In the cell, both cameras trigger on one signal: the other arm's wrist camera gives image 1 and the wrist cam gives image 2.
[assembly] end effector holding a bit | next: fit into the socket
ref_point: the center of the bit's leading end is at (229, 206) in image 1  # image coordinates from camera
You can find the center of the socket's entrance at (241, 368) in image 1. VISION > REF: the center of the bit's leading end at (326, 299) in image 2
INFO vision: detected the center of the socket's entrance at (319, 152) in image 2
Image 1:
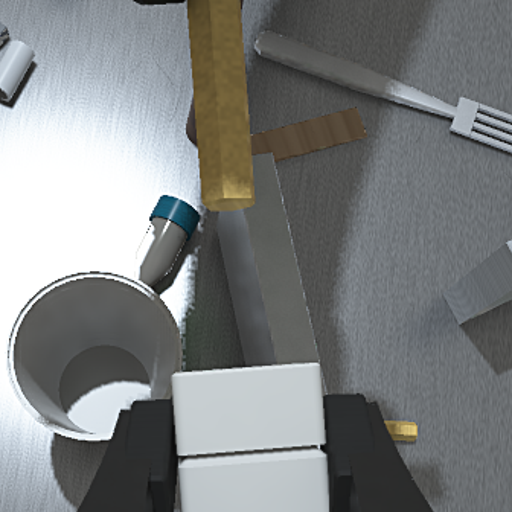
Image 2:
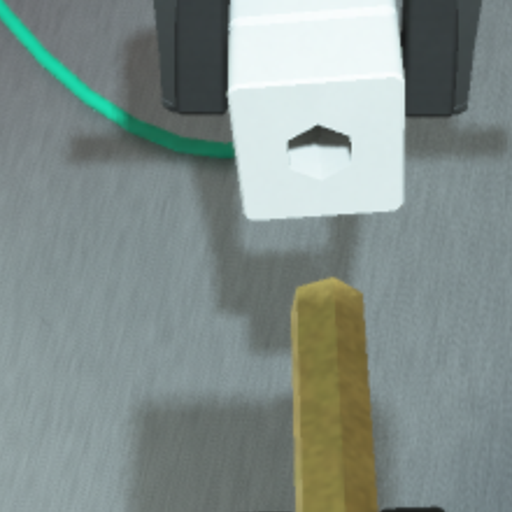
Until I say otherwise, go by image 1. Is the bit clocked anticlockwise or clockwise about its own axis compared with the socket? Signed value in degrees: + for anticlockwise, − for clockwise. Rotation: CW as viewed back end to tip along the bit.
-12.4
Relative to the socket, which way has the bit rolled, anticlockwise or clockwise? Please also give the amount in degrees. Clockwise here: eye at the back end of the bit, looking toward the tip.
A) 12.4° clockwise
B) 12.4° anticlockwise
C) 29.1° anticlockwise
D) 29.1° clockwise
A
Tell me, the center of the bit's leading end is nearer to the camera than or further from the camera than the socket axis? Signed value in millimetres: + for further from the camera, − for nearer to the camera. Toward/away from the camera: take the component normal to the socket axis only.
0.0
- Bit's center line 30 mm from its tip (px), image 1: (214, 12)
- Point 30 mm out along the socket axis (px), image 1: (226, 175)
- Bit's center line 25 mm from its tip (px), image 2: (334, 477)
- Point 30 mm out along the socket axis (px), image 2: (327, 331)
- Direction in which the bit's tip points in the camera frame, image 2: [0.00, -0.82, 0.58]
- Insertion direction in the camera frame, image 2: [0.00, -0.82, 0.58]
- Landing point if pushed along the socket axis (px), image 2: (319, 152)
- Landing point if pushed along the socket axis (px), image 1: (241, 368)
